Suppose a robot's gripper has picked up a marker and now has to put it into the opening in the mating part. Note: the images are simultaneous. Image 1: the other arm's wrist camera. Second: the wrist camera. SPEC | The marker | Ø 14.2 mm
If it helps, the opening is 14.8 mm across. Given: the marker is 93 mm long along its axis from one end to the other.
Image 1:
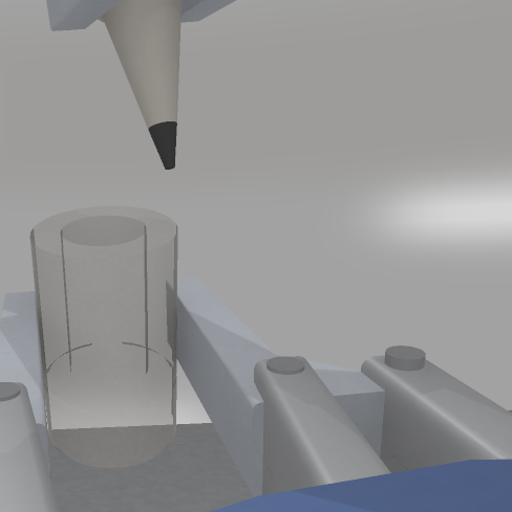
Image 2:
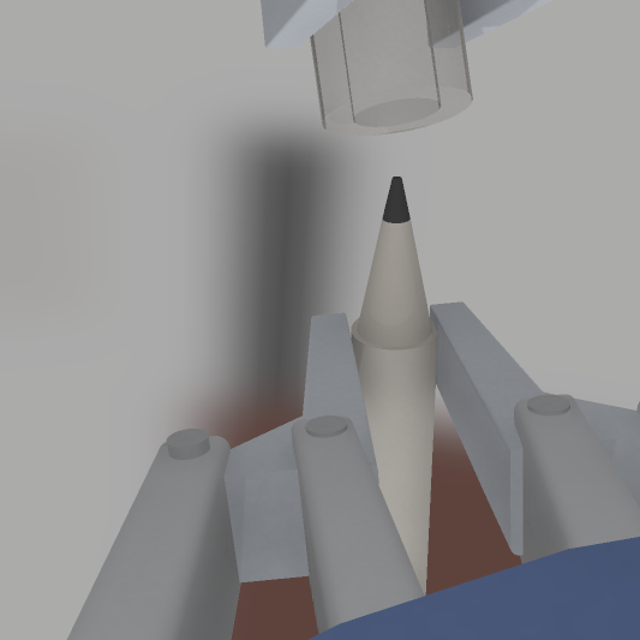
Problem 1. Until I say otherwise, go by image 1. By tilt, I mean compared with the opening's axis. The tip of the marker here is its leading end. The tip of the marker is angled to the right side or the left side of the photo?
It is angled to the right side.
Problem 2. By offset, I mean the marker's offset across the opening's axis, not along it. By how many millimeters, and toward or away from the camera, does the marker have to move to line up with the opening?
13.0 mm away from the camera.
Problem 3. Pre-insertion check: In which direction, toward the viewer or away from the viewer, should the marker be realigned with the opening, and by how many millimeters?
Away from the viewer, 13.0 mm
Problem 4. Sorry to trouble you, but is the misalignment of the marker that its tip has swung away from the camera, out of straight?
No
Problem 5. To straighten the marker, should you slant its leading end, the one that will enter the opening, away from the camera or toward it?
away
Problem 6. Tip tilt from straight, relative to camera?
29° toward the camera.
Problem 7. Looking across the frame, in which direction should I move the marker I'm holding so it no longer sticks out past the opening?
To the left.
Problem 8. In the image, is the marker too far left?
No
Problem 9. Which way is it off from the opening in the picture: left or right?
Right
